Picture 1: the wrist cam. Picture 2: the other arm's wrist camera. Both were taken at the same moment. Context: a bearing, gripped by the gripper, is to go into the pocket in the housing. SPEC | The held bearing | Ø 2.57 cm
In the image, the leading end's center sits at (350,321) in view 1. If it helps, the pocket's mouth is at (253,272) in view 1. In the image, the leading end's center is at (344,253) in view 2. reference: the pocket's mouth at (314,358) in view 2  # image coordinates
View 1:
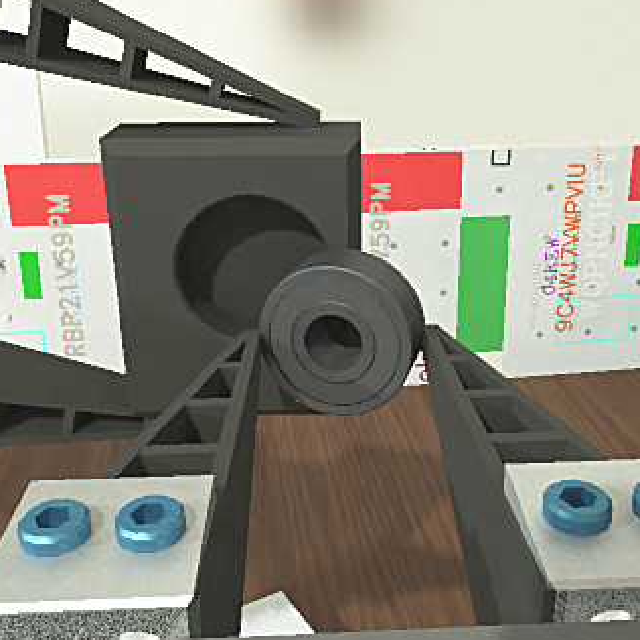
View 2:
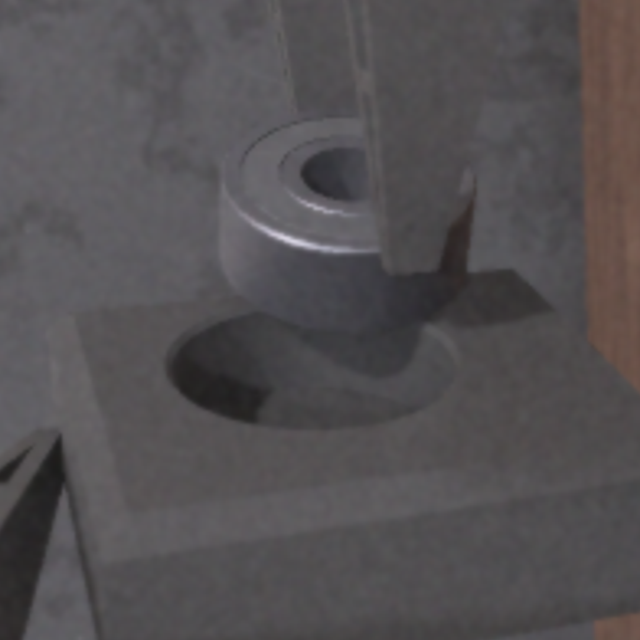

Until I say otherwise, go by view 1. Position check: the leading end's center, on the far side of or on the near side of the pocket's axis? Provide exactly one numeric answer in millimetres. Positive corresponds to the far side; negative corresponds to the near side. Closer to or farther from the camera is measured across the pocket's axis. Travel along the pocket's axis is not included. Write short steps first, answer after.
View 1: leading end at (350,321), pocket at (253,272)
View 2: leading end at (344,253), pocket at (314,358)
Let g be the gap along the axis, d the offset away from view 1's camera, and s the offset to the right in view 1
s ≈ 17.5 mm
In view 1 it looks 2.5 mm out along the axis: 0.37 g + 0.92 d - 0.15 s = 2.5
In view 2 it looks 10.9 mm out along the axis: 0.9 g + 0.03 d + 0.44 s = 10.9
Solving: g = 3.4 mm, d = 4.2 mm
Answer: +4.2
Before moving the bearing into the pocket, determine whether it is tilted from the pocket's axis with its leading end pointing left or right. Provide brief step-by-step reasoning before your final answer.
Leading end at (350,321)
10 mm back along its center line: (332,344)
If it were straight, that would be at (349,346)
The difference has a component of 16.1 px left
At about 6.32 px/mm, that's 16.1 / 6.32 = 2.5 mm
Its tail end leans asin(2.5 / 10) = 14° that way, so its leading end points right
Answer: Right
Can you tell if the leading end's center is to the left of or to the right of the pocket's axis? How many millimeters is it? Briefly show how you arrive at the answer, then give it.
Leading end at (350,321), pocket at (253,272)
Gap along the axis ≈ 3.4 mm
Pushed straight in, it lands at (350,313)
Its miss has a component of 102.5 px right
Scale that way ≈ 5.84 px/mm
Offset = 102.5 / 5.84 = 17.6 mm
Answer: Right, 17.6 mm
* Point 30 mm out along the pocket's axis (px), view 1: (226,349)
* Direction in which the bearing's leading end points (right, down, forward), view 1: [0.27, -0.31, 0.91]
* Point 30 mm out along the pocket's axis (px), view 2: (315,39)
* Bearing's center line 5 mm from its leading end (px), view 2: (347,213)
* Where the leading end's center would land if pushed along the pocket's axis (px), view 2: (344,283)
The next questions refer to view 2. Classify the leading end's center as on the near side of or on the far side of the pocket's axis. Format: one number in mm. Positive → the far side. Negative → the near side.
+17.8
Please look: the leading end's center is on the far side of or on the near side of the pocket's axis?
Far side
